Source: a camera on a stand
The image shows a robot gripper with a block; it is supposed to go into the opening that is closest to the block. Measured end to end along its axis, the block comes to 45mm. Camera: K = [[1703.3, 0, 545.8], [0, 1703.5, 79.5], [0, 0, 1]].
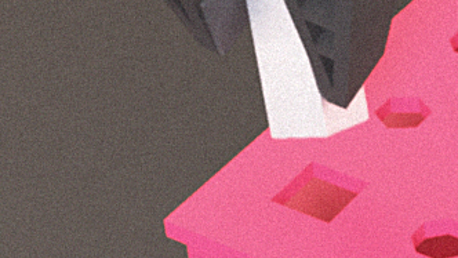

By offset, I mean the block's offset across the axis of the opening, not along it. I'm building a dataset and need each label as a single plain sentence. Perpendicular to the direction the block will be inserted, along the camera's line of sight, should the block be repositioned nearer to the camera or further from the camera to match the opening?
It should be repositioned nearer to the camera.
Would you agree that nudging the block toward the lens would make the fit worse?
No
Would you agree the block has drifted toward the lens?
No
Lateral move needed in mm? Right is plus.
-1.5 mm
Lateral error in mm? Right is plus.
1.5 mm
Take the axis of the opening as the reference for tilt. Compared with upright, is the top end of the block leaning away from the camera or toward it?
away
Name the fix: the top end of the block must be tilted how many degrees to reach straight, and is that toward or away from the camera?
27 degrees toward the camera
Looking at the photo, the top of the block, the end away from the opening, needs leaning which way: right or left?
right
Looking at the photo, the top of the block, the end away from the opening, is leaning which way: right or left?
left
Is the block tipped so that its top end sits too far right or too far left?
left
